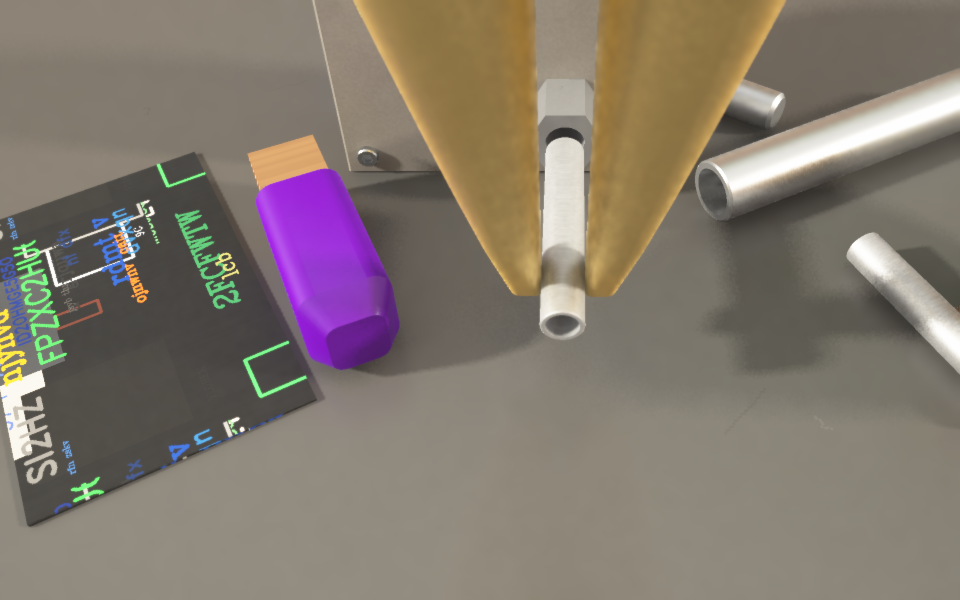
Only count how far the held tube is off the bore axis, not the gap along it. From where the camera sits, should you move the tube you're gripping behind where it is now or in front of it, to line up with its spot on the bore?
Behind

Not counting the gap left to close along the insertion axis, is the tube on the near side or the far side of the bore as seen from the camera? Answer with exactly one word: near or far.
near

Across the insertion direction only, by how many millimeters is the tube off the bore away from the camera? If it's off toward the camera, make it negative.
-3.2 mm
